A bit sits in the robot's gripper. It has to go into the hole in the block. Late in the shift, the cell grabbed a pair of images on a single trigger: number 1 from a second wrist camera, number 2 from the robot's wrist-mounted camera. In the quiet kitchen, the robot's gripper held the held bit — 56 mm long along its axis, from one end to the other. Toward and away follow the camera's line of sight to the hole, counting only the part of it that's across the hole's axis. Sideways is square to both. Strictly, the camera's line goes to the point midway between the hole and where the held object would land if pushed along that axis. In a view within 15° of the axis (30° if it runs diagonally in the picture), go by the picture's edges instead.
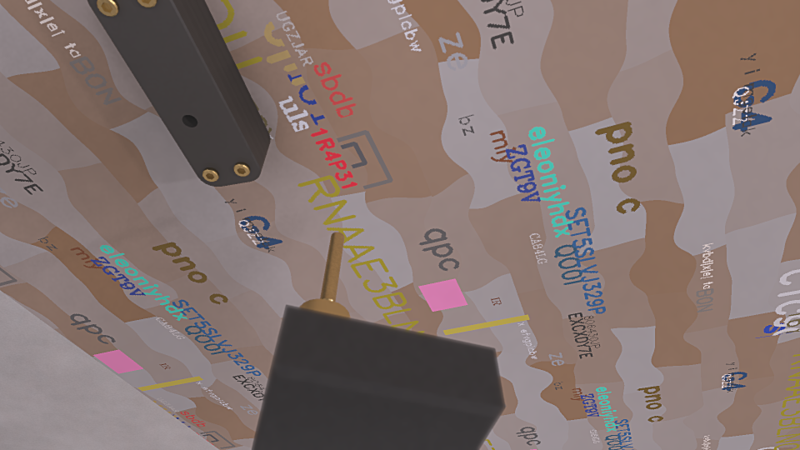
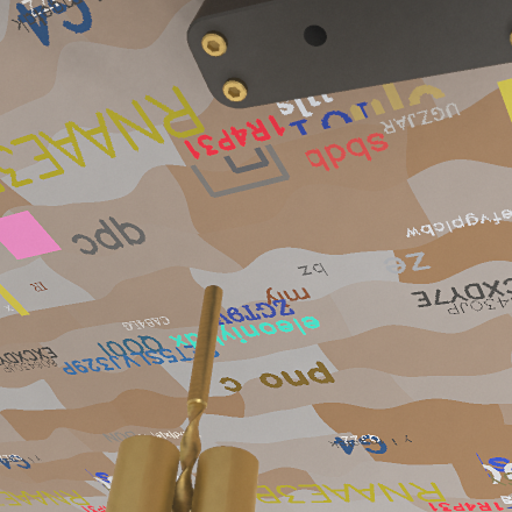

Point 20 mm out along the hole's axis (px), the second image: (286, 108)
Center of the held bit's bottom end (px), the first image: (337, 236)
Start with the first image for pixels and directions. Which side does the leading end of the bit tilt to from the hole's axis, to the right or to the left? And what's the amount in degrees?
Right, 2°
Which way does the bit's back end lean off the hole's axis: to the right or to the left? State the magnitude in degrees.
Left, 2°
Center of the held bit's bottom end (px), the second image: (214, 289)
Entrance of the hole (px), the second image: (315, 35)
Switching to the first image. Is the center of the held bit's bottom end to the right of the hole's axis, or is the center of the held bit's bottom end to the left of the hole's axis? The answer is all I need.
Right
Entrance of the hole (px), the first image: (189, 121)
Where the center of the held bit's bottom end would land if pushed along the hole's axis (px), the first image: (346, 177)
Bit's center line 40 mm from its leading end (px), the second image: (184, 489)
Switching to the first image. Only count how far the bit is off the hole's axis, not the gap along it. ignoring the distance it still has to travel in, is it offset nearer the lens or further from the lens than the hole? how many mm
further from the lens, 1.9 mm
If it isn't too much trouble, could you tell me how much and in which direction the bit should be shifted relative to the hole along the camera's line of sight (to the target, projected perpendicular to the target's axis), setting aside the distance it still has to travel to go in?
1.9 mm toward the camera
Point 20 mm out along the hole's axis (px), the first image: (165, 171)
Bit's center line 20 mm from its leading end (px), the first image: (329, 289)
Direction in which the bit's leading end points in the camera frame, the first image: [0.00, -0.58, 0.81]
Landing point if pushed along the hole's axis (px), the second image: (246, 206)
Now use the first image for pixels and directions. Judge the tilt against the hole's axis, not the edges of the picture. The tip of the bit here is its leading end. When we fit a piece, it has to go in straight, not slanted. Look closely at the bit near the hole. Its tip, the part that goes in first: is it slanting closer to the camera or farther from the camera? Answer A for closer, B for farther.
B
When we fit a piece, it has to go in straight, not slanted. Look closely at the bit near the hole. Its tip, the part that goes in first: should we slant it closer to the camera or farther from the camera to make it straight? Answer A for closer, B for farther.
A
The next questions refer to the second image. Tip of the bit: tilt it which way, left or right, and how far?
10° to the right
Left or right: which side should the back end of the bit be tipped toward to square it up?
Left
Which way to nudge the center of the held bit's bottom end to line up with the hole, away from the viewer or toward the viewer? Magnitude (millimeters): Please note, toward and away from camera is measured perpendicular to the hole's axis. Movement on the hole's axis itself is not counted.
Toward, 43.1 mm
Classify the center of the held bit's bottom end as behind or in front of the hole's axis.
Behind
